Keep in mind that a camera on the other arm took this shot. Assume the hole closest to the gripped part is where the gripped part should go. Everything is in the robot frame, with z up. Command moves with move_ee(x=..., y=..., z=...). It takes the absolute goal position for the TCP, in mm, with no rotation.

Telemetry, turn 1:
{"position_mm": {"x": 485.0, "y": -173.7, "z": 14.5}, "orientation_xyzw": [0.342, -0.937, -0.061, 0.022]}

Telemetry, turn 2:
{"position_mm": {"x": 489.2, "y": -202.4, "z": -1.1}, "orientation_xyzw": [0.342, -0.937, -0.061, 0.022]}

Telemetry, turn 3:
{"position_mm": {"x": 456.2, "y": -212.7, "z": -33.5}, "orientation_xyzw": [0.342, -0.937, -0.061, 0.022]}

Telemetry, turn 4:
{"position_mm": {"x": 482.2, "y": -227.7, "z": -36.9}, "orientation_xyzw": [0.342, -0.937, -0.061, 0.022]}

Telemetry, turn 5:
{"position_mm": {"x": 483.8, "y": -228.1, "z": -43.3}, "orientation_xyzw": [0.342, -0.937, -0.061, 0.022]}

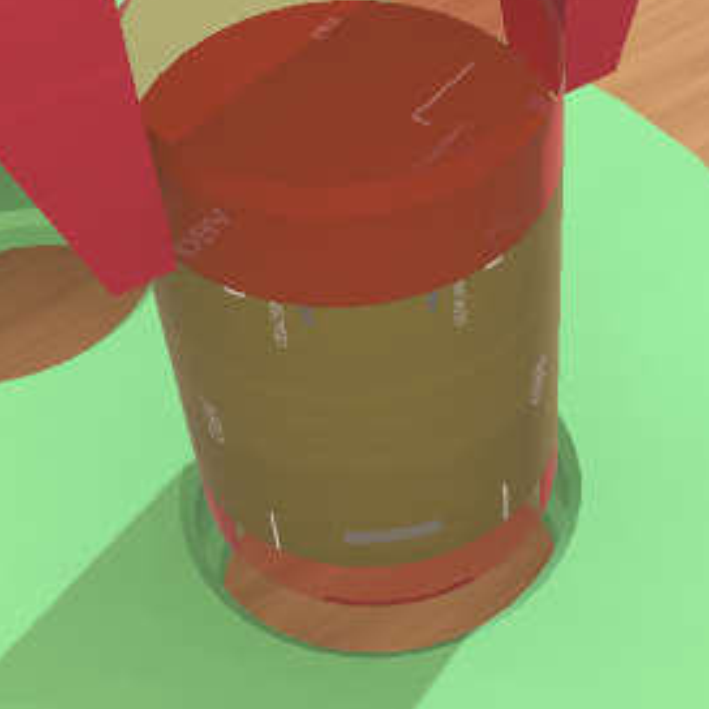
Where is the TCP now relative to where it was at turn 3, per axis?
{"x": 27.6, "y": -15.4, "z": -9.8}

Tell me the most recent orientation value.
[0.342, -0.937, -0.061, 0.022]

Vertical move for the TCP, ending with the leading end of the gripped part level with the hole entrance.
move_ee(x=483.8, y=-228.1, z=-45.8)
